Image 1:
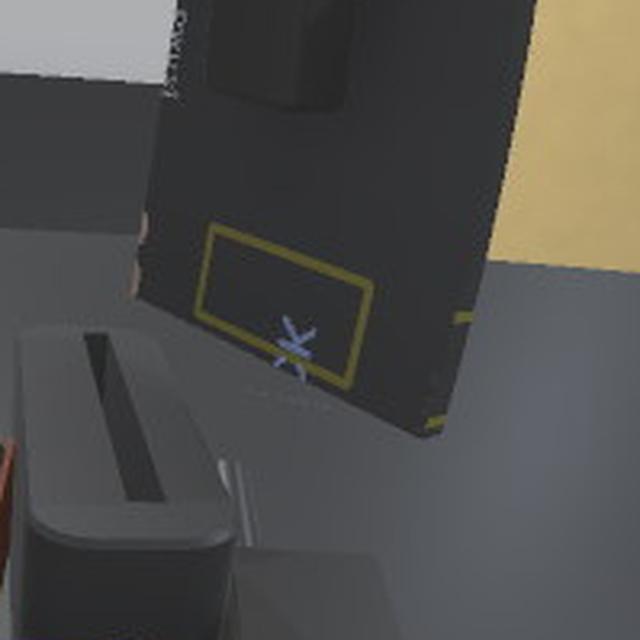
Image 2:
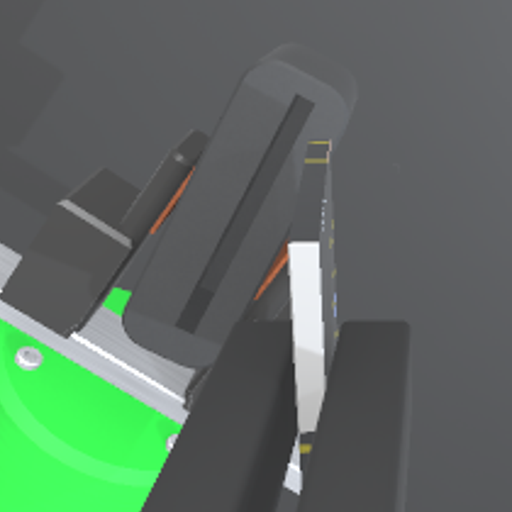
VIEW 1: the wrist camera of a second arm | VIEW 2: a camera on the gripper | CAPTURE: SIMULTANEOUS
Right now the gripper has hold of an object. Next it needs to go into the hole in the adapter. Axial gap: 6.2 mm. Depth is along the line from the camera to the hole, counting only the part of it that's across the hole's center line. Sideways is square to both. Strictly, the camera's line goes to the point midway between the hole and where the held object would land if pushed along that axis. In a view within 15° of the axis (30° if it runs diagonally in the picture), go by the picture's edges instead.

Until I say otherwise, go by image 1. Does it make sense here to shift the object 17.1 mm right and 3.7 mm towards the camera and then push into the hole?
No. That move goes the wrong way. Tilt the object's tail end 4.0° left, pivoting on its leading end. Turn it 29.4° clockwise, as seen from its tail end. Shift the object 17.1 mm left and 3.7 mm towards the camera. Then slide it straight in.
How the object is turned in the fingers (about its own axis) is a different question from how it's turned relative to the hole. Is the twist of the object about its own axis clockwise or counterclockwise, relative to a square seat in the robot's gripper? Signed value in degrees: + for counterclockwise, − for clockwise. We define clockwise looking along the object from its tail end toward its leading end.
0.0
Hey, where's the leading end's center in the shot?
[265, 356]
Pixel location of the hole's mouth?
[115, 400]
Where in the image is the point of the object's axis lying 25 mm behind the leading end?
[306, 149]
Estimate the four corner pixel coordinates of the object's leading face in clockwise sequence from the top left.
[130, 295], [149, 294], [440, 436], [422, 441]
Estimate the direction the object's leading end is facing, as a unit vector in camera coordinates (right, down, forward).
[-0.15, 0.95, 0.28]
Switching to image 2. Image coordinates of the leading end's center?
[325, 275]
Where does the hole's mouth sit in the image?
[242, 218]
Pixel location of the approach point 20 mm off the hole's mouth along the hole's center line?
[217, 257]
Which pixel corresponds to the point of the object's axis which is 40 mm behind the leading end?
[315, 400]
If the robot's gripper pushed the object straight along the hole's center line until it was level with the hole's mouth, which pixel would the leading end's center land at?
[328, 263]
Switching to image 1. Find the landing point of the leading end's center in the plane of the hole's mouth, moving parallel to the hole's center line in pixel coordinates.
[258, 404]
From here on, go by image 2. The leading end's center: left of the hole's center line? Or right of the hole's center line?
right
